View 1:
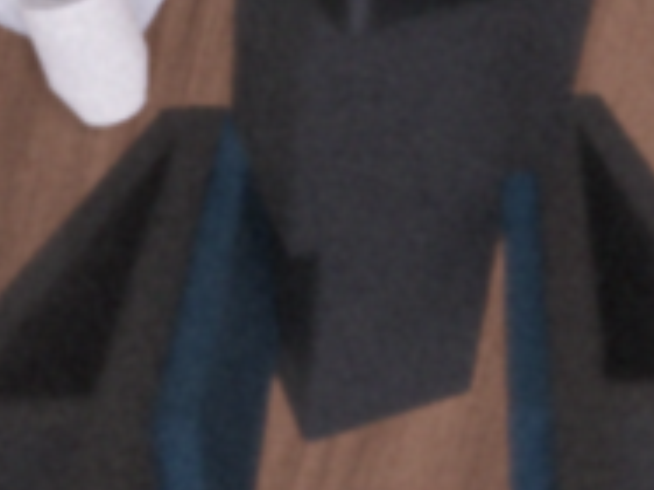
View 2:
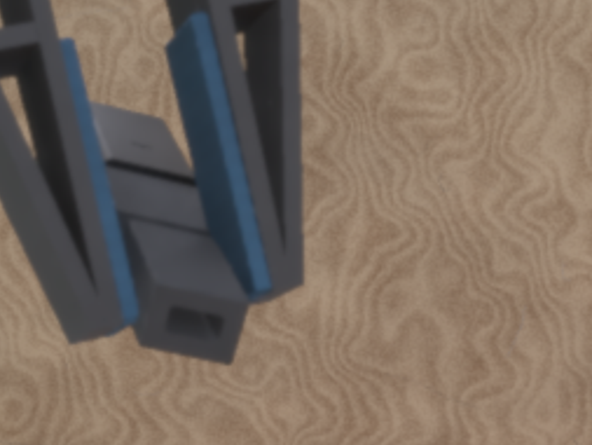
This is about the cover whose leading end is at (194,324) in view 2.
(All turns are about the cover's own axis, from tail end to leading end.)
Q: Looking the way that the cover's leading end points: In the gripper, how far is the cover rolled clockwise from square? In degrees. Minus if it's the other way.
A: -22.4
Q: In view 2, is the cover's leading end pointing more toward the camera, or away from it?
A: toward
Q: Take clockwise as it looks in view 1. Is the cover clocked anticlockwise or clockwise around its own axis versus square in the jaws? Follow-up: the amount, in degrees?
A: anticlockwise, 22.4°
